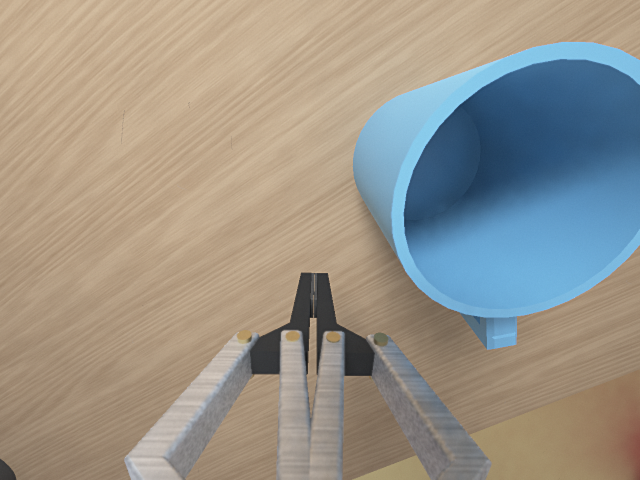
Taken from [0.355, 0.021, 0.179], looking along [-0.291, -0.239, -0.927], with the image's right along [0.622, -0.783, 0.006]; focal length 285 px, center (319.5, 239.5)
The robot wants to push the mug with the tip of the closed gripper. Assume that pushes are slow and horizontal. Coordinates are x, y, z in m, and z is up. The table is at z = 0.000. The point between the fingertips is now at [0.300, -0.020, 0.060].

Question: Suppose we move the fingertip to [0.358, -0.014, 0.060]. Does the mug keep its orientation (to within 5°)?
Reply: No.

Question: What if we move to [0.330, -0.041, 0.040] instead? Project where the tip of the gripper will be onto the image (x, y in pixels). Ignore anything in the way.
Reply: [380, 242]

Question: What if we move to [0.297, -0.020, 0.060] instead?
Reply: [310, 285]
